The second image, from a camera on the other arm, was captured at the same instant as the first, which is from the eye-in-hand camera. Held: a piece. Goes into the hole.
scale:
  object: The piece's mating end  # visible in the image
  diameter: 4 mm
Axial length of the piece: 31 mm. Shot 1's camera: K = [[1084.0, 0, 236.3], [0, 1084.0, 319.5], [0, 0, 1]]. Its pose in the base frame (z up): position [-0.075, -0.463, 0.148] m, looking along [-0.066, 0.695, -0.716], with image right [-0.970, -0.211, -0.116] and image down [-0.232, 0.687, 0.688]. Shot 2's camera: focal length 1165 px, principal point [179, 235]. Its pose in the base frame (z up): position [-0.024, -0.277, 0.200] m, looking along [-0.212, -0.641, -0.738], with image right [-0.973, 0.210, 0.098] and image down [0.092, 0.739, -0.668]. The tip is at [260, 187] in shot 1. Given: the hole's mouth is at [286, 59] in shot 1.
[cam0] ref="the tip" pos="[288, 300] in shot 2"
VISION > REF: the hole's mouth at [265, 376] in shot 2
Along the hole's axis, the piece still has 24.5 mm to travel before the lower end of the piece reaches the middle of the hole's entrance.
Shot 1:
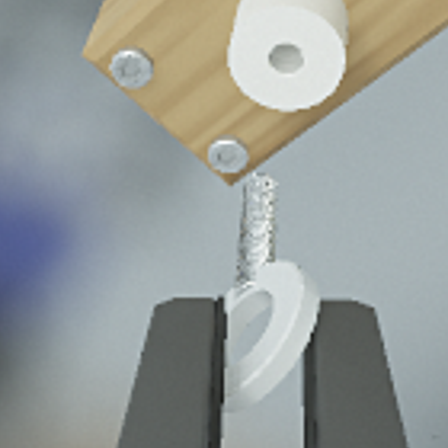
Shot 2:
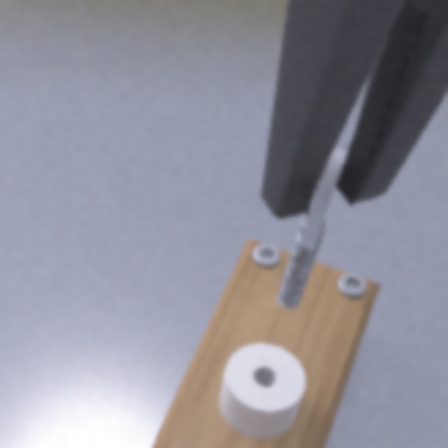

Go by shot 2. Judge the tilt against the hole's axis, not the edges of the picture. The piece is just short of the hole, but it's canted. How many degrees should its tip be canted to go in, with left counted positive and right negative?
-2°

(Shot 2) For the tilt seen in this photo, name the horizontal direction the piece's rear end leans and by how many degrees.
Right, 2°

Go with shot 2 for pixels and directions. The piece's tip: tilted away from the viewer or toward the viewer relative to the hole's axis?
Toward

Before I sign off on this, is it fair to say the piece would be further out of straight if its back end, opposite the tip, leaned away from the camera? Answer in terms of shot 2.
Yes

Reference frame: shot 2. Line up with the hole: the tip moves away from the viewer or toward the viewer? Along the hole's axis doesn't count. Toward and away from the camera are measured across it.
Away

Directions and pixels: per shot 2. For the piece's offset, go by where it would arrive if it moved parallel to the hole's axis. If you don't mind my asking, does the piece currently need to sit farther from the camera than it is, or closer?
farther

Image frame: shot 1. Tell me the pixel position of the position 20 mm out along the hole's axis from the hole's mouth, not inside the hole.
[271, 151]

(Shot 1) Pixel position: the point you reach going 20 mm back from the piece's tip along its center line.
[253, 309]

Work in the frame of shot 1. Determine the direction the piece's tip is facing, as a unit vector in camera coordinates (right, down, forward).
[0.05, -0.69, 0.73]

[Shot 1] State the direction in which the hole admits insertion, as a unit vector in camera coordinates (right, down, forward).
[0.12, -0.69, 0.72]

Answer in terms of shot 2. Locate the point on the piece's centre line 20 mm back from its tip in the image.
[316, 215]

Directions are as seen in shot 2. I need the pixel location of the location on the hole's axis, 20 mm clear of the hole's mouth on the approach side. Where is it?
[283, 308]

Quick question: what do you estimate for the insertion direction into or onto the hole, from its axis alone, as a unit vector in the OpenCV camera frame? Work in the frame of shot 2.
[-0.10, 0.67, 0.74]

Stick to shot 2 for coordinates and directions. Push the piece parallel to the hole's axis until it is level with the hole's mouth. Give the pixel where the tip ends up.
[266, 385]

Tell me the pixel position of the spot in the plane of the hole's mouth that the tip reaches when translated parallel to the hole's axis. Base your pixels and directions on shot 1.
[280, 71]
